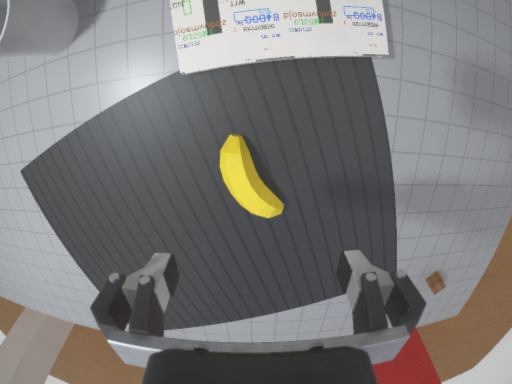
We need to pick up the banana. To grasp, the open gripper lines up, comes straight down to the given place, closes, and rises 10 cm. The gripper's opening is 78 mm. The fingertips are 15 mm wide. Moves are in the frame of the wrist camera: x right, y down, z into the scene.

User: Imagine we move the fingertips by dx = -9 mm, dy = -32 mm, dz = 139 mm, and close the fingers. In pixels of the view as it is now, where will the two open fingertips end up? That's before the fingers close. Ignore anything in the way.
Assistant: (209, 195) and (287, 194)

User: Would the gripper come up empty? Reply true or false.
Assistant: true

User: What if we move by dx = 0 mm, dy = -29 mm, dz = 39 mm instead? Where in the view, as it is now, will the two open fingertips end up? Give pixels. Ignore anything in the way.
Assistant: (194, 203) and (320, 201)

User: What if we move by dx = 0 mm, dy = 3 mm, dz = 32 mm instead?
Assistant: (192, 254) and (321, 253)

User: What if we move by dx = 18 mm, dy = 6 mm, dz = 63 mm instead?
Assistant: (228, 250) and (334, 247)

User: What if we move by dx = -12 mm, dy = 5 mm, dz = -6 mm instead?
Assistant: (149, 276) and (315, 278)
